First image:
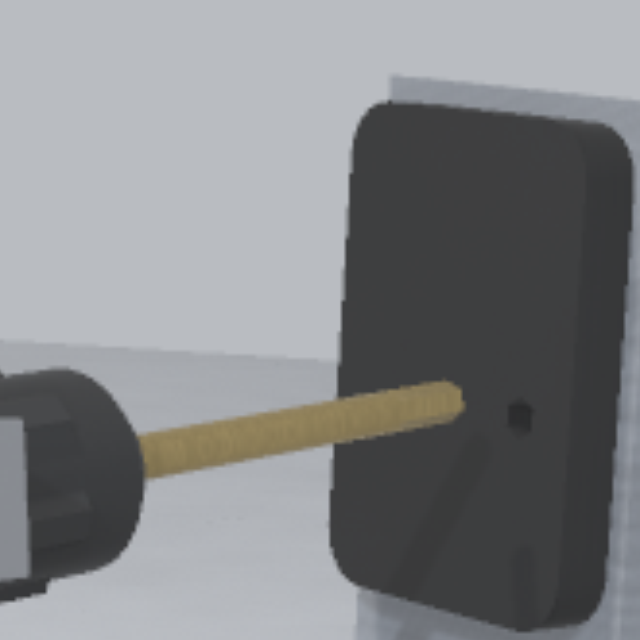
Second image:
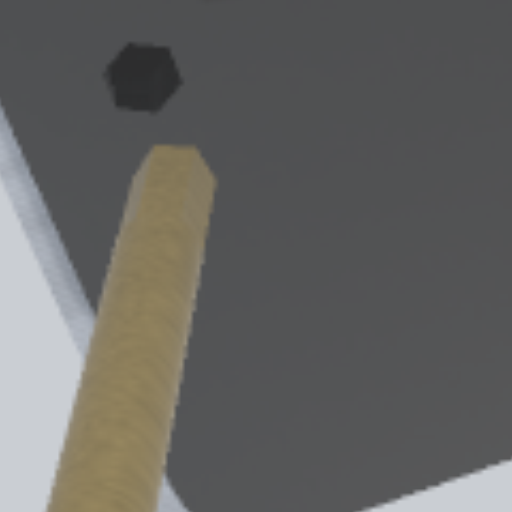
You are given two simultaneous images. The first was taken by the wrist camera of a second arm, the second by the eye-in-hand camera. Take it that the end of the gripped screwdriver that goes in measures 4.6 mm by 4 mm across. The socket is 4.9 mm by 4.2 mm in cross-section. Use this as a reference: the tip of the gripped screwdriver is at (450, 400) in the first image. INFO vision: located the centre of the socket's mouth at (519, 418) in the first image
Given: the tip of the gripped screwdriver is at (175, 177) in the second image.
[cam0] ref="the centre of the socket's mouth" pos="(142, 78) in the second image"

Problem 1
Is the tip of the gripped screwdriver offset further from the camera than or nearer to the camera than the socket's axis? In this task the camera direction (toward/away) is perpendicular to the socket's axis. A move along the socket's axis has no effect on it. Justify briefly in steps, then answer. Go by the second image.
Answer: The second image: leading end at (175, 177), socket at (142, 78)
The first image: leading end at (450, 400), socket at (519, 418)
Let g be the gap along the axis, d the offset away from the second image's camera, and s the offset to the right in the second image
s ≈ 0.5 mm
In the second image it looks 5.9 mm out along the axis: 0.39 g + 0.92 d = 5.9
In the first image it looks 7.5 mm out along the axis: 0.77 g - 0.2 d + 0.61 s = 7.5
Solving: g = 9.9 mm, d = 2.2 mm
Answer: Further
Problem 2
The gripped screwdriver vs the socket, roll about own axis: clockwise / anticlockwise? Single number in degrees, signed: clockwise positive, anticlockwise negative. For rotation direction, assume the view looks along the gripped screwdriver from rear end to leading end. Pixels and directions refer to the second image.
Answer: -9
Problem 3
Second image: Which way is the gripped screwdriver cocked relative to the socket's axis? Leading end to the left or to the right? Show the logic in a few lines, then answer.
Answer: Leading end at (175, 177)
30 mm back along its center line: (116, 445)
If it were straight, that would be at (241, 454)
The difference has a component of 120.2 px to the left
At about 22.28 px/mm, that's 120.2 / 22.28 = 5.4 mm
Its rear end leans asin(5.4 / 30) = 10° that way, so its leading end points to the right
Answer: Right
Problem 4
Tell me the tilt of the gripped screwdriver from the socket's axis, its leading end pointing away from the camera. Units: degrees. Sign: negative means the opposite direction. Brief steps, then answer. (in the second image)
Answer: Leading end at (175, 177)
30 mm back along its center line: (116, 445)
If it were straight, that would be at (241, 454)
The difference has a component of 29.6 px nearer to the camera
At about 19.09 px/mm, that's 29.6 / 19.09 = 1.6 mm
Its rear end leans asin(1.6 / 30) = 3° that way, so its leading end points further from the camera
Answer: 3
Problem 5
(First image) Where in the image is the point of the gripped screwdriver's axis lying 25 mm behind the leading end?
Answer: (284, 431)
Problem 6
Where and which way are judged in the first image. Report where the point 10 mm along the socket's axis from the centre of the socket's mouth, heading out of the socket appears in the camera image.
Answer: (448, 421)
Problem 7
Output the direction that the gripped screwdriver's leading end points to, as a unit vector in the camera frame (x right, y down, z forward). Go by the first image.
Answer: [0.50, -0.12, 0.86]
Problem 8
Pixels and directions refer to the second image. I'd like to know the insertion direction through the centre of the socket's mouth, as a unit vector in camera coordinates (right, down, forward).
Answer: [0.00, -0.41, 0.91]
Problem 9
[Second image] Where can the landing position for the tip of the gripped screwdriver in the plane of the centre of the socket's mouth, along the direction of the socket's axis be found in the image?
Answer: (158, 109)
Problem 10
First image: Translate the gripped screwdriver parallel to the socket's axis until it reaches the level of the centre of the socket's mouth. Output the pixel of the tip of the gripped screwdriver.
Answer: (520, 398)
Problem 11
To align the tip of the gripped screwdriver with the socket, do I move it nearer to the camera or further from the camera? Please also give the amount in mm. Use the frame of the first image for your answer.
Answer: 0.2 mm further
